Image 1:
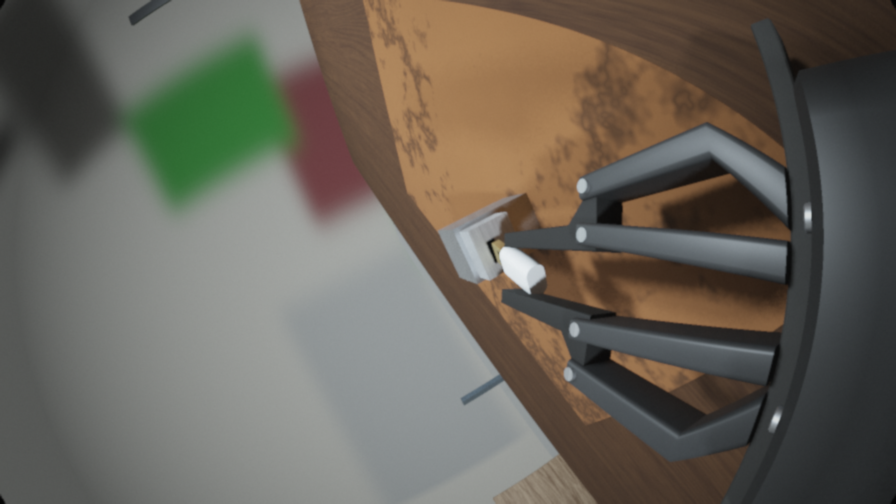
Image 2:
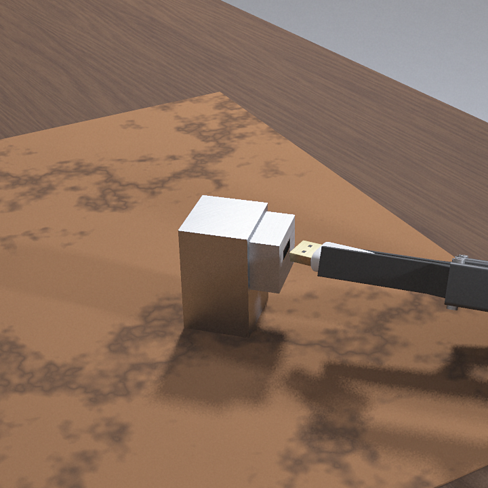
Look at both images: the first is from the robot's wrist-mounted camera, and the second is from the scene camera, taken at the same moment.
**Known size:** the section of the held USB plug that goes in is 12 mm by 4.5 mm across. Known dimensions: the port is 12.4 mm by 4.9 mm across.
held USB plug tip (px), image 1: [498, 250]
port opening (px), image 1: [494, 250]
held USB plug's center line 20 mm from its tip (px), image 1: [518, 266]
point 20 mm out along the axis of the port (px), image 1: [512, 252]
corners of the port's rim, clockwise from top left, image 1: [485, 242], [493, 238], [502, 259], [495, 263]
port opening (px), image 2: [286, 249]
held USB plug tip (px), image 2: [296, 250]
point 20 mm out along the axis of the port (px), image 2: [330, 255]
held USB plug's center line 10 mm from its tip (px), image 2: [315, 255]
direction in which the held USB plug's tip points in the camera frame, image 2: [-0.82, -0.20, 0.54]
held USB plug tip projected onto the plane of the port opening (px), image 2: [286, 249]
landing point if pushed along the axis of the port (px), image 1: [494, 250]

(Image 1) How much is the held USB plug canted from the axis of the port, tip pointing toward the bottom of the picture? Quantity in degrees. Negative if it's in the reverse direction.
-18.1

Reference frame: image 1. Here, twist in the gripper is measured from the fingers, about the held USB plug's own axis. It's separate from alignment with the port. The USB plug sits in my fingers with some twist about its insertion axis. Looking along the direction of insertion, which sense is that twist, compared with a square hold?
Counterclockwise

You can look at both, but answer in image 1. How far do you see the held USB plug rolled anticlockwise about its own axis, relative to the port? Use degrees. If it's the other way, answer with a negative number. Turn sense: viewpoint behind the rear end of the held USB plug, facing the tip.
1.5

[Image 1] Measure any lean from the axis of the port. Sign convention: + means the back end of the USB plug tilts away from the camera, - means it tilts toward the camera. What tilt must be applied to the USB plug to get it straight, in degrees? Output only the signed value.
-5.5

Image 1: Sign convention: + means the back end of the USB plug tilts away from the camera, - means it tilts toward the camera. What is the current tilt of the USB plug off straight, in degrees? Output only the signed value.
+5.5

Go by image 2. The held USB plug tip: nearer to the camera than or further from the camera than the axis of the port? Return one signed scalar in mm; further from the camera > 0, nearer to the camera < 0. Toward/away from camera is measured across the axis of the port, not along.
0.2
